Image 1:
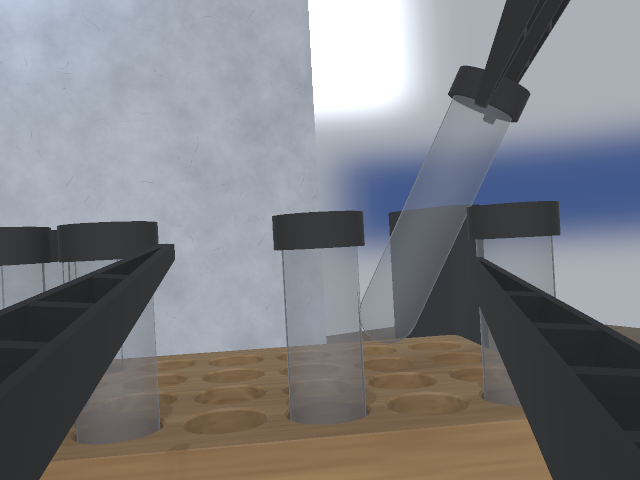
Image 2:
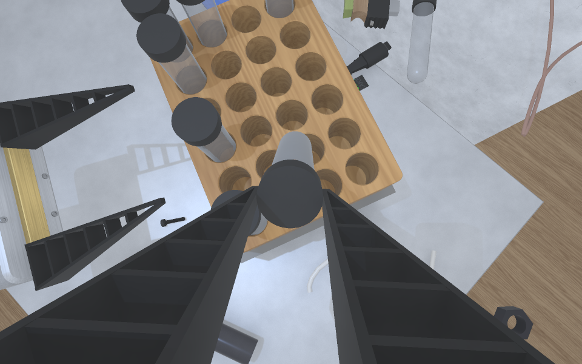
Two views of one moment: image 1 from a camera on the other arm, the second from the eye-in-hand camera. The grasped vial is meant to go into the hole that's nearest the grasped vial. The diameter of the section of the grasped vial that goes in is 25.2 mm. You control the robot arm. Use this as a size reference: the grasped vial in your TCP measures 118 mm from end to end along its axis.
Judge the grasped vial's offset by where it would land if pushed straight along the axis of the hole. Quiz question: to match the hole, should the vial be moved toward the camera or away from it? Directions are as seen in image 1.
Away from it
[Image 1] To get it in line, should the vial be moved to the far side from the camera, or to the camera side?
To the far side from the camera, 10.3 mm.
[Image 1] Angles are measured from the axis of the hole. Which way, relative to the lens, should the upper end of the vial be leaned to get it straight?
Away from the lens
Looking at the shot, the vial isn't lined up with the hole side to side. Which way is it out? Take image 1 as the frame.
Left
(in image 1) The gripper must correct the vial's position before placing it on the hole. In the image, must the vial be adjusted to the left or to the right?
To the right
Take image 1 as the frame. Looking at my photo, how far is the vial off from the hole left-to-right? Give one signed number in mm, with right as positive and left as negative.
-2.9 mm
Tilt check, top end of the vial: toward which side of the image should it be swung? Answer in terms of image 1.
Left
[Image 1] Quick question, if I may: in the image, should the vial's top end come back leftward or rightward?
It should come back 27° leftward.
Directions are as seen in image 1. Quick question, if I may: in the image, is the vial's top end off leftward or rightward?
It is off 27° rightward.
